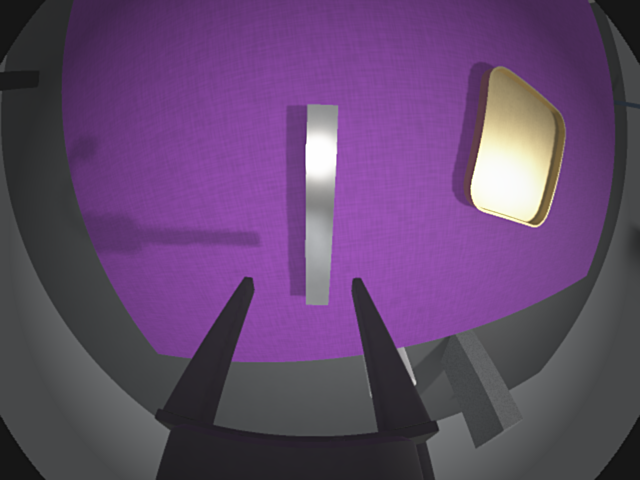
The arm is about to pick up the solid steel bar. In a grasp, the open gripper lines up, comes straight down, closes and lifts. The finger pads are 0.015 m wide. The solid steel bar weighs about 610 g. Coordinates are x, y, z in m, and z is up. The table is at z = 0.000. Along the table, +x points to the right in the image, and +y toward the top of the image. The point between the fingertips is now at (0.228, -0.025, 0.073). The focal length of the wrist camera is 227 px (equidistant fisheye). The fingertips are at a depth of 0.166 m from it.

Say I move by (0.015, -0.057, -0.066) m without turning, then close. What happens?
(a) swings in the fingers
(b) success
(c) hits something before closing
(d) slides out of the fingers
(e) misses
a

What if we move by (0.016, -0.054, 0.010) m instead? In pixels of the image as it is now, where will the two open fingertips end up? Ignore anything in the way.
(280, 340) and (366, 340)

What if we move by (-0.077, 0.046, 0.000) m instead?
(156, 230) and (241, 229)
